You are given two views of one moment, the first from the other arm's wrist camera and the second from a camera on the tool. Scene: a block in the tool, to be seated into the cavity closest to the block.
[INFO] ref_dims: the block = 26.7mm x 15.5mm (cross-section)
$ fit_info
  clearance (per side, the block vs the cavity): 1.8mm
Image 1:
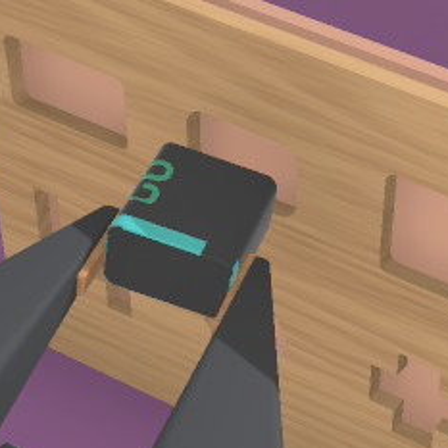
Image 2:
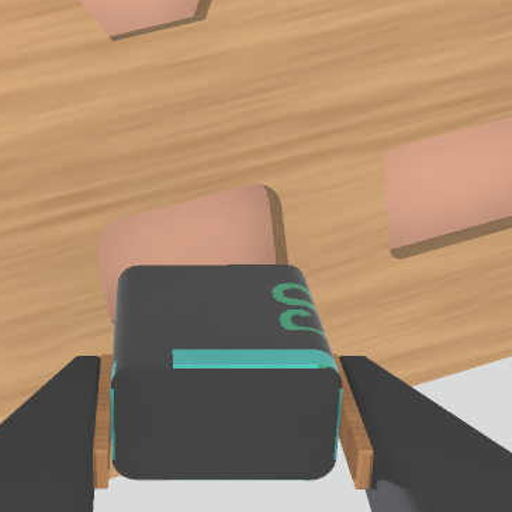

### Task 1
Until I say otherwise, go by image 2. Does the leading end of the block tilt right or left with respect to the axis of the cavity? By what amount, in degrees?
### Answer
Right, 17°
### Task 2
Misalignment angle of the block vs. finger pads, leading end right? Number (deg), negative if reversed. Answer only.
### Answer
0
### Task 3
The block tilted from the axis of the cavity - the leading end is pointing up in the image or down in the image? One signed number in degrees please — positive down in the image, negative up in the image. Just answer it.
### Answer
-4
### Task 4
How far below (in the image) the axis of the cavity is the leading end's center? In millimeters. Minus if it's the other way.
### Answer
+3.7
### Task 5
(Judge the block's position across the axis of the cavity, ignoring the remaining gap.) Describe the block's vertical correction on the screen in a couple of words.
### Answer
Move it up
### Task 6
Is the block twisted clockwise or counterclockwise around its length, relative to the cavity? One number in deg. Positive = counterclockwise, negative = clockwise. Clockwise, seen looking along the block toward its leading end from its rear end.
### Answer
-9
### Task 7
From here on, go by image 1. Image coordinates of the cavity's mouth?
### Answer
(241, 164)
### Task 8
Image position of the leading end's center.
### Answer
(216, 187)
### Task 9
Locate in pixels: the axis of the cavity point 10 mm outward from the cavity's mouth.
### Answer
(215, 184)
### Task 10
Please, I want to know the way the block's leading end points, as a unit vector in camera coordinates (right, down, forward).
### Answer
[0.21, -0.70, 0.68]
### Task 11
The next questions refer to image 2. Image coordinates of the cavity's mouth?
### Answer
(195, 260)
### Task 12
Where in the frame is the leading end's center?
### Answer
(210, 314)
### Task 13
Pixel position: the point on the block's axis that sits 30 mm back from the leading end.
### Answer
(223, 413)
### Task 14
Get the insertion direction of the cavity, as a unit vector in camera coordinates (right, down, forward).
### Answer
[-0.26, -0.37, 0.89]
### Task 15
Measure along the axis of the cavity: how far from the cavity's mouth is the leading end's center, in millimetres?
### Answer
14.6 mm
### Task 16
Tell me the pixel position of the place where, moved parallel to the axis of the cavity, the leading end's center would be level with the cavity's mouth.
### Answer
(177, 284)
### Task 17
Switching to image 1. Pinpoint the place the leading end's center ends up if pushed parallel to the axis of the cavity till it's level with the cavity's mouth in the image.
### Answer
(253, 157)
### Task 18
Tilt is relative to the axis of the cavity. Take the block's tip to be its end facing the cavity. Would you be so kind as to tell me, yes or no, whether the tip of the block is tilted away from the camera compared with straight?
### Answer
Yes
